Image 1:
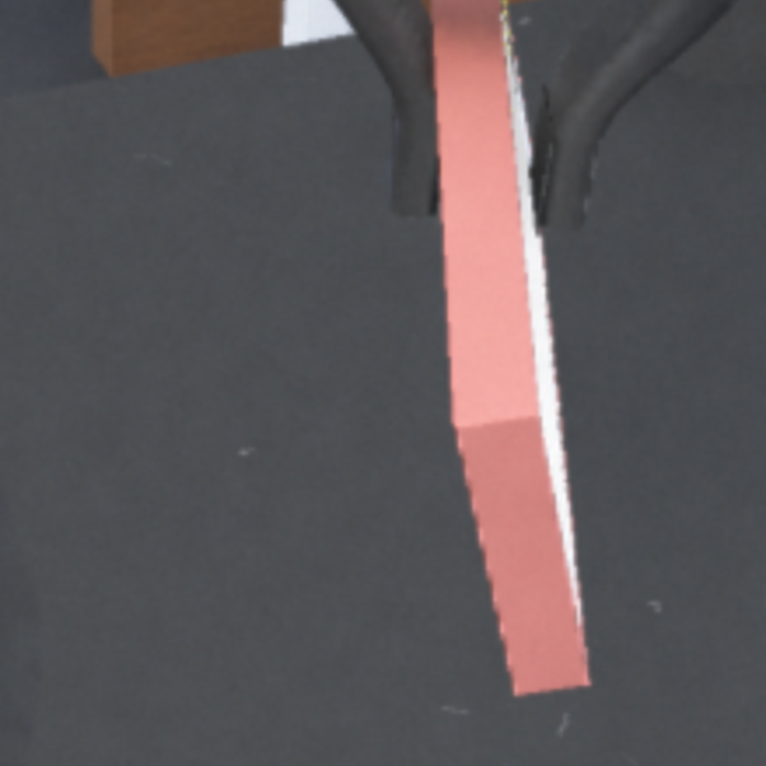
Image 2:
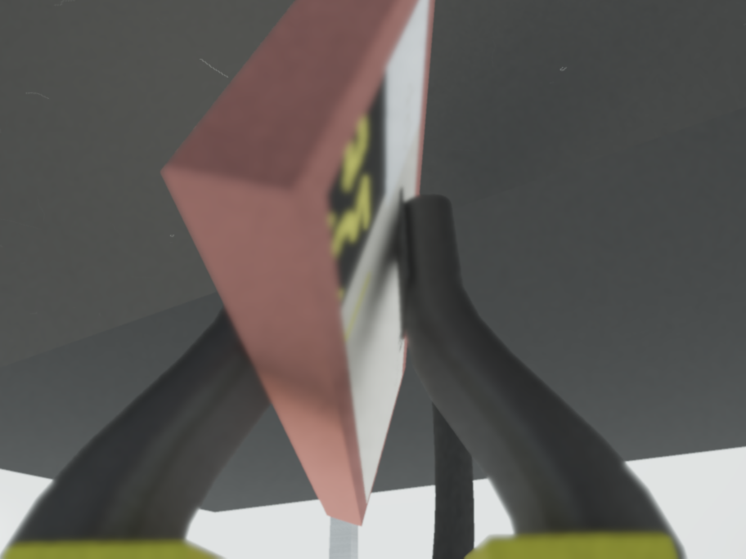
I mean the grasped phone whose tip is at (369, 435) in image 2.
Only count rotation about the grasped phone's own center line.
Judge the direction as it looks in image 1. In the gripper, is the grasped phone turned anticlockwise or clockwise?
anticlockwise
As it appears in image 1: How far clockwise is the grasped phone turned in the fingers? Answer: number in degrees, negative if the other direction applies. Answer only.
-17
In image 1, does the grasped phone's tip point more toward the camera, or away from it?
toward
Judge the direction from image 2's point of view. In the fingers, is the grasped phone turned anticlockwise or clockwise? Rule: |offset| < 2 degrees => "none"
clockwise
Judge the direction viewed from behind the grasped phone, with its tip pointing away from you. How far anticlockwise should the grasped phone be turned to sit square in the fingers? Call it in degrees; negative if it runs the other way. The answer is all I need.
17
